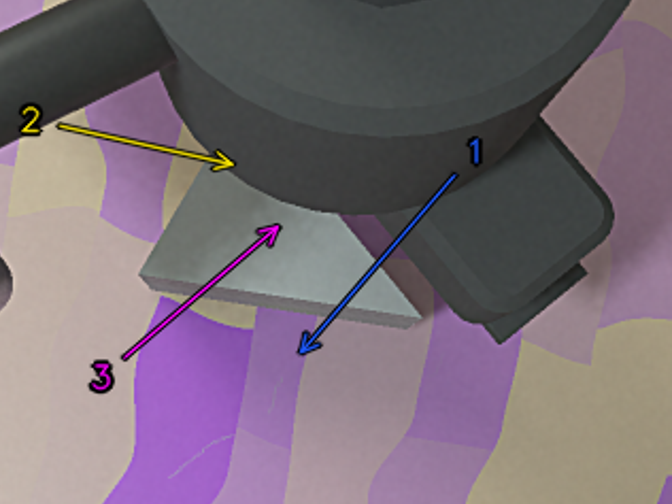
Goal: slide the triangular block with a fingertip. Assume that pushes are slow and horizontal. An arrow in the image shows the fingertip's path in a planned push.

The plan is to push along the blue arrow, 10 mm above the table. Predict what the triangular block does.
It slides, and turns clockwise by about 45° (seen from above).
